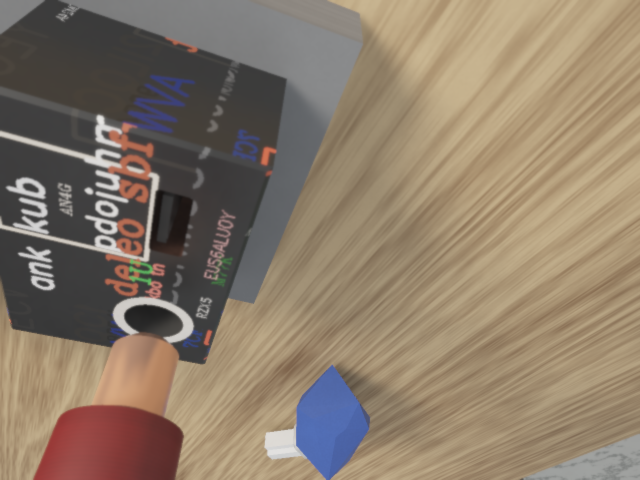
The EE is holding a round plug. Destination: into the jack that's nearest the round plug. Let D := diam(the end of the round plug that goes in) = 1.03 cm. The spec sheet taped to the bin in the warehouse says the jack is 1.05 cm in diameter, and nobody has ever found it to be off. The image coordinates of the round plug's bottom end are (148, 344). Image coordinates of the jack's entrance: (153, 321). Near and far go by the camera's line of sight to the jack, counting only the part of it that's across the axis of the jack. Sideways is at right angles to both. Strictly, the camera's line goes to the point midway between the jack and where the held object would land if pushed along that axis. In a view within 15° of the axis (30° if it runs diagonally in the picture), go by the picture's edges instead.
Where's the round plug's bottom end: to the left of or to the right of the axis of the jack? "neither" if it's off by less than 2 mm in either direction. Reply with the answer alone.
neither
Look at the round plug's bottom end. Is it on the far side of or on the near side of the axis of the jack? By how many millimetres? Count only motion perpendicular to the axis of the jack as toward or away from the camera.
5.1 mm to the near side
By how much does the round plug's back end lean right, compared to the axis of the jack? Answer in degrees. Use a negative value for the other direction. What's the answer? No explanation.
+1
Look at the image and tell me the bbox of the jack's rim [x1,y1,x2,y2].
[123, 303, 183, 337]
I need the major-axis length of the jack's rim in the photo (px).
60
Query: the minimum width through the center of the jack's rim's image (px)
31
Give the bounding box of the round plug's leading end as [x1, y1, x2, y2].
[125, 332, 171, 356]
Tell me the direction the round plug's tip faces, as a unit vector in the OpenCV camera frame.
[0.00, -0.71, 0.70]
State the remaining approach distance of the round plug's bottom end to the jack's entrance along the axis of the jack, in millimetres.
7.6 mm
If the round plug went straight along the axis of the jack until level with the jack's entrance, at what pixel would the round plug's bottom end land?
(161, 306)
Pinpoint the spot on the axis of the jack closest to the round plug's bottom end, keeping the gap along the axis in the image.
(141, 358)
